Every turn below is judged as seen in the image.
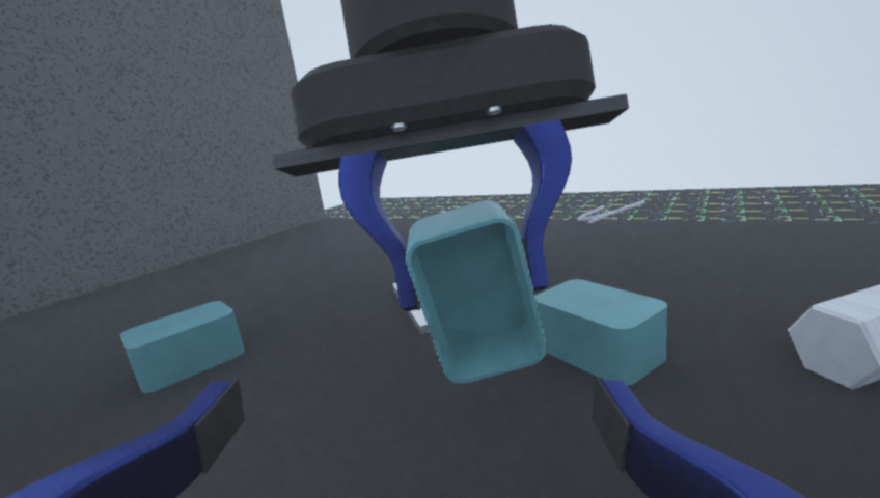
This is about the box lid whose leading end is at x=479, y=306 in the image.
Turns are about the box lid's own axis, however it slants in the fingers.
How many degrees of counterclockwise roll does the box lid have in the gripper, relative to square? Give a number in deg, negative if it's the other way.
7
